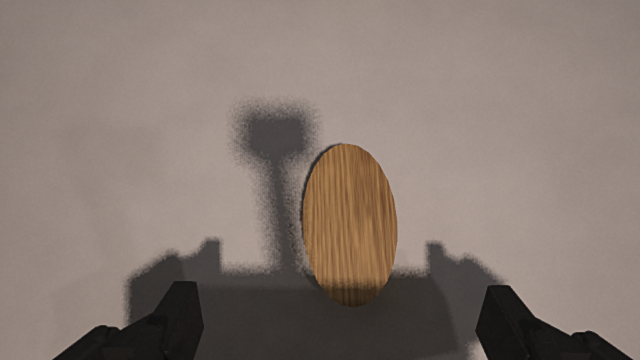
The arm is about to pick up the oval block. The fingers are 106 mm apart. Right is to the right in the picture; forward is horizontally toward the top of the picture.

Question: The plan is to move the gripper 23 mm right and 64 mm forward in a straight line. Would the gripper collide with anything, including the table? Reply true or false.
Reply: false
